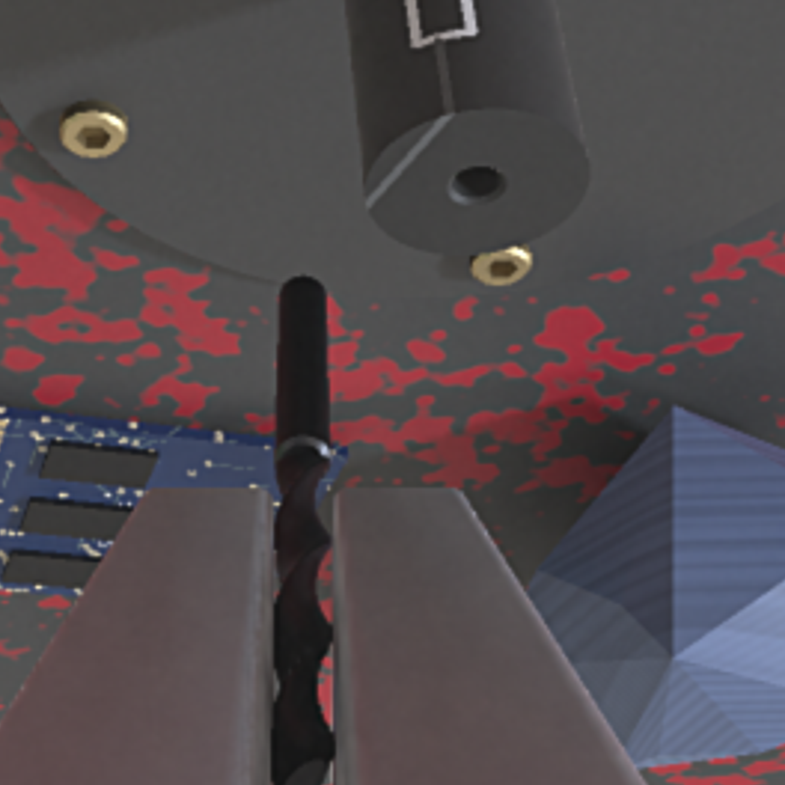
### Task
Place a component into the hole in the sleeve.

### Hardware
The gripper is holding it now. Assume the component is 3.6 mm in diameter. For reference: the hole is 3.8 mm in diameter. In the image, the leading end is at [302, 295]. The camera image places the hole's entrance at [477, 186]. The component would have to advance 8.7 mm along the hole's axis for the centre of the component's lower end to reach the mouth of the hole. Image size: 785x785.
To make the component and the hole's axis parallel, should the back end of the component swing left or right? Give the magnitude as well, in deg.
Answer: 0°
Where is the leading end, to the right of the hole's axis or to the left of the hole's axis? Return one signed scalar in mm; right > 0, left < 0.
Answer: -14.0
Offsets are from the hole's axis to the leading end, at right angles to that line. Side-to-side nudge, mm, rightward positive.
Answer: 14.0 mm
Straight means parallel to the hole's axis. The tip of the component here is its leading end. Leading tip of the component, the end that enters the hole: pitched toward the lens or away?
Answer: Away
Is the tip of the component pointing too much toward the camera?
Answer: No
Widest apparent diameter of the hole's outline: 50 px
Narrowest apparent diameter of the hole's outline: 32 px
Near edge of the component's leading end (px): [299, 273]
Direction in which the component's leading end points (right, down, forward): [0.00, -0.41, 0.91]
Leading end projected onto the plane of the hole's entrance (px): [295, 204]
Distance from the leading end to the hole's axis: 14.0 mm
